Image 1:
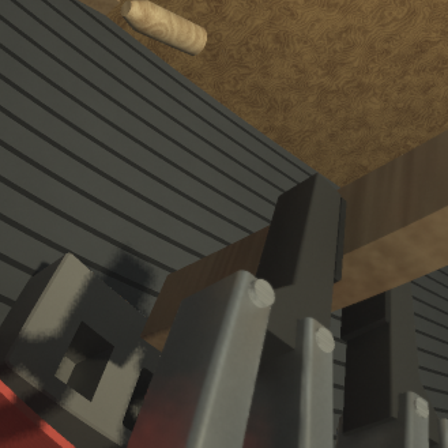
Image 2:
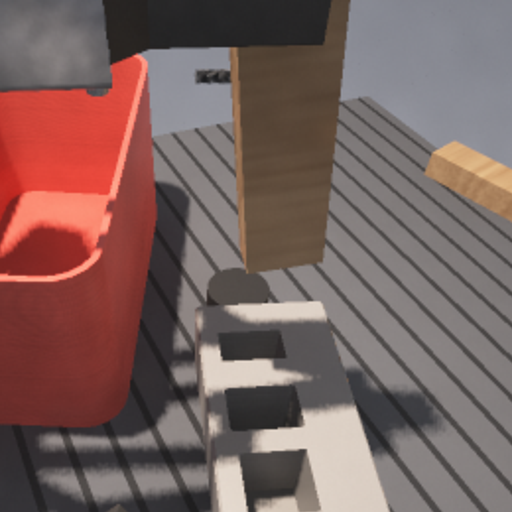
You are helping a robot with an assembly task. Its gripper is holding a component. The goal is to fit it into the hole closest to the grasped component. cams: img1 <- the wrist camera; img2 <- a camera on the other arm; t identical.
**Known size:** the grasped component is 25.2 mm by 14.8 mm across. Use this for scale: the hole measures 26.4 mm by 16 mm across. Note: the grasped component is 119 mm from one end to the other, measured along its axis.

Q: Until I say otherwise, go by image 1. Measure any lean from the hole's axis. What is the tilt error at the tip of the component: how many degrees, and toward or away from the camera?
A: 6° away from the camera
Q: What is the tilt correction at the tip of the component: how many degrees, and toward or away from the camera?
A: 6° toward the camera
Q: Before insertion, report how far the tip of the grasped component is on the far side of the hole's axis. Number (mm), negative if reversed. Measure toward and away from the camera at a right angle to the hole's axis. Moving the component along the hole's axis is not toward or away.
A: 5.5
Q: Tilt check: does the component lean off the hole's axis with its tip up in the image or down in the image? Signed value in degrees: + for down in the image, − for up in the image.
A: -3
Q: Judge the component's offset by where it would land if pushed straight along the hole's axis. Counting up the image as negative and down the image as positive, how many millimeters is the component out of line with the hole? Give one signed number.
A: -0.7 mm
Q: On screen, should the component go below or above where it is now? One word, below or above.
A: below
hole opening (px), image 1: (85, 360)
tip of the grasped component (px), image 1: (171, 318)
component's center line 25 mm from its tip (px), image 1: (222, 298)
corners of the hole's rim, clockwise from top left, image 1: (81, 320), (114, 346), (91, 402), (54, 375)
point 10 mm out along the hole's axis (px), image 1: (100, 354)
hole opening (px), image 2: (251, 345)
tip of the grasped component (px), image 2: (280, 254)
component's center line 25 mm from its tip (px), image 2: (282, 182)
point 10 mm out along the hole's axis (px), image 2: (254, 327)
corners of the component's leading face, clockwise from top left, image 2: (239, 246), (312, 235), (322, 262), (246, 274)
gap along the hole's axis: 45.0 mm
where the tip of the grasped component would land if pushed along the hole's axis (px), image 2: (264, 348)
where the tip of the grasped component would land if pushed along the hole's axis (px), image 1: (95, 354)
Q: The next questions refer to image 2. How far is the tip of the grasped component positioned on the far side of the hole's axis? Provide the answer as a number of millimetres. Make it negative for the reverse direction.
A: -1.0
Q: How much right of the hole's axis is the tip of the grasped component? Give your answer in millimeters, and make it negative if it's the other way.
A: 5.5
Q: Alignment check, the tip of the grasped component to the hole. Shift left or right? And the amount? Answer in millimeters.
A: 5.5 mm left
